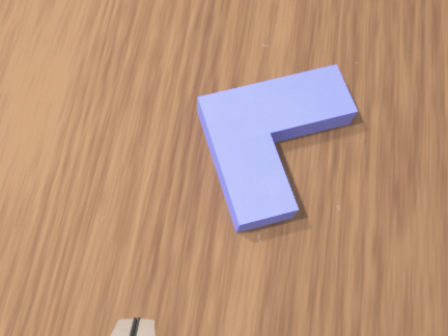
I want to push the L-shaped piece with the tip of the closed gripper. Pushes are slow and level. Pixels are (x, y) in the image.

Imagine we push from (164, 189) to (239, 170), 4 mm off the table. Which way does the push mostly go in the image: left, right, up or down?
right

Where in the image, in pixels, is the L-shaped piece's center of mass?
(267, 135)

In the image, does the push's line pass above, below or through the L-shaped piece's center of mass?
Below it

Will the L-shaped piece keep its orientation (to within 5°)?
No.
